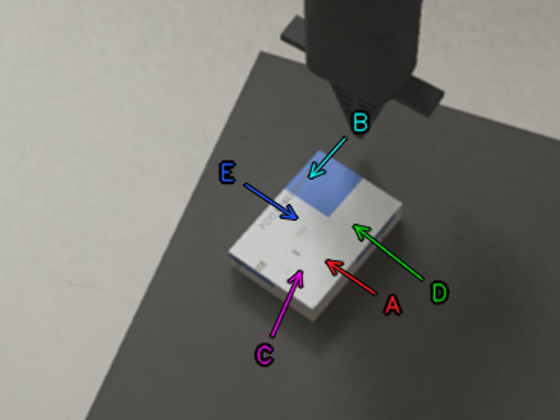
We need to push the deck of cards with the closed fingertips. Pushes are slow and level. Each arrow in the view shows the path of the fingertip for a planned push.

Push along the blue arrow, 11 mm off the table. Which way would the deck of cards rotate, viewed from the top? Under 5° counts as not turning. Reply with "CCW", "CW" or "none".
none
